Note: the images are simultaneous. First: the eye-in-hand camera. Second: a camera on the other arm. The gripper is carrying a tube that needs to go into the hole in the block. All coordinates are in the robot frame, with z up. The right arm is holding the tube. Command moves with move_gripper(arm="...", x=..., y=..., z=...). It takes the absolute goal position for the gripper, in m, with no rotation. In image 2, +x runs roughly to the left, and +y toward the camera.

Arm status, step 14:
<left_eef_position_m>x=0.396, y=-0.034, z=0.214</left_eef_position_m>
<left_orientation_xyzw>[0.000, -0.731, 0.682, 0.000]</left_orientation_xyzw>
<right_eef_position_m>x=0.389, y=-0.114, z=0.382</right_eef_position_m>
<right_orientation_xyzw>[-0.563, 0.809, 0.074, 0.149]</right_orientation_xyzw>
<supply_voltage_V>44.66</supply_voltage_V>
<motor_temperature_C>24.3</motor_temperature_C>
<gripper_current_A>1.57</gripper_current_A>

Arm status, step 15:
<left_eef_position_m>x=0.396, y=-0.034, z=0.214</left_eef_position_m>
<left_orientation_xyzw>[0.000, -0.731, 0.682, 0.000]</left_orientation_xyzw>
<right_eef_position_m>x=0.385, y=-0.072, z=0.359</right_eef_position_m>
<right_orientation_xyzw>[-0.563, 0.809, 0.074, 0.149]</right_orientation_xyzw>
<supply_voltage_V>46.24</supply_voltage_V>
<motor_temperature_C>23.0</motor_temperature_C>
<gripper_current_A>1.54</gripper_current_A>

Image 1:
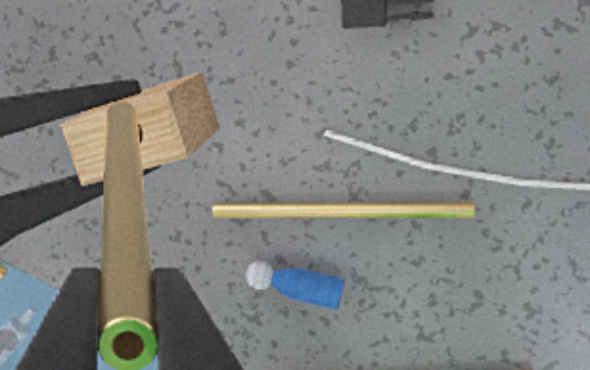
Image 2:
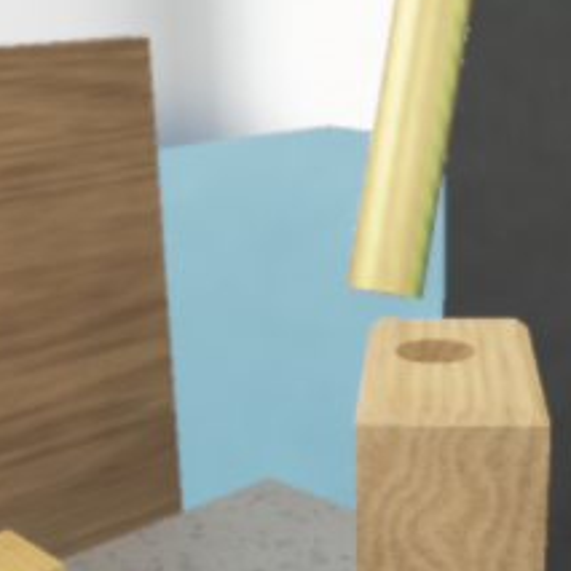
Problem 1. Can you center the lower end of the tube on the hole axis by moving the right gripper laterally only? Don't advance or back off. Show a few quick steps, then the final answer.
Now at x=0.385, y=-0.072, z=0.359
Move by x=-0.006, y=0.003, z=0.000
x: 0.385 - 0.006 = 0.379
y: -0.072 + 0.003 = -0.069
z: 0.359 + 0.000 = 0.359
Answer: move_gripper(arm="right", x=0.379, y=-0.069, z=0.359)
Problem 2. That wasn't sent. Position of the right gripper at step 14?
x=0.389, y=-0.114, z=0.382
